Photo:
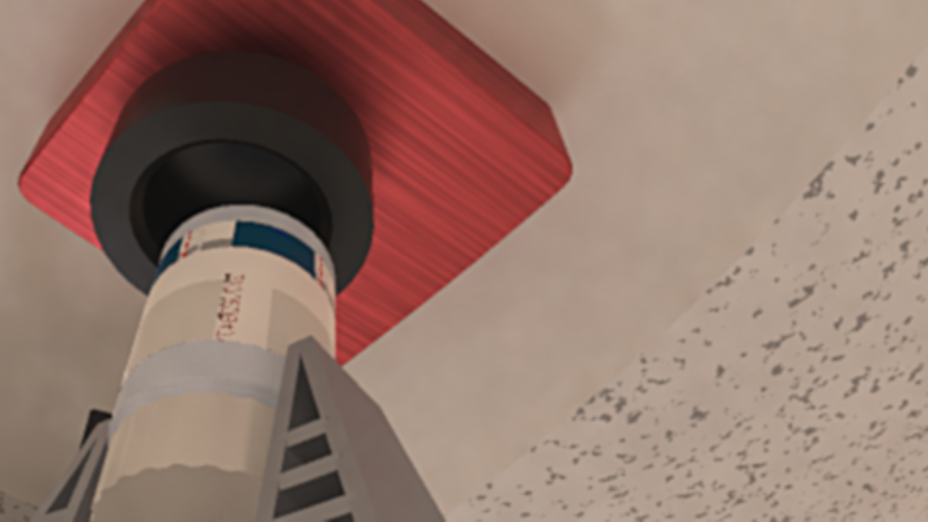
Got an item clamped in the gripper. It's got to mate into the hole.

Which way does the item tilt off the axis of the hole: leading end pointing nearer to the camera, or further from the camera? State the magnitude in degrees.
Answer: 7° further
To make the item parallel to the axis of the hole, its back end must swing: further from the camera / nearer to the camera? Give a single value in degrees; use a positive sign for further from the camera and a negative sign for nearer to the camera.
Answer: +7
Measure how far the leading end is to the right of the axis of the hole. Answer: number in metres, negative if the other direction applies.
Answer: +0.0043
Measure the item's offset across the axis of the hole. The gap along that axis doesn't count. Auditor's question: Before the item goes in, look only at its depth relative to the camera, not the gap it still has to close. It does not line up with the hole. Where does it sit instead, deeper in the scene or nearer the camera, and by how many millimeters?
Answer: Deeper in the scene, 5.4 mm
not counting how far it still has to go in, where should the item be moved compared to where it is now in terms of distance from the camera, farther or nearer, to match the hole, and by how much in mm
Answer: nearer, 5.4 mm
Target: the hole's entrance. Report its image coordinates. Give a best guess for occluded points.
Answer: (229, 224)
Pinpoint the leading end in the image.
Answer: (247, 273)
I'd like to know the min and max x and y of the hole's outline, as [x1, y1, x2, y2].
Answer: [140, 149, 320, 290]
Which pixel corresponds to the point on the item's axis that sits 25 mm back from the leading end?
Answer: (232, 369)
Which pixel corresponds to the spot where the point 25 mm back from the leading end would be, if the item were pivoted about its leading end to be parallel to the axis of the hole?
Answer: (231, 384)
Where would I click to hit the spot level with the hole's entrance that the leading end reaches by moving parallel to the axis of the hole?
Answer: (250, 251)
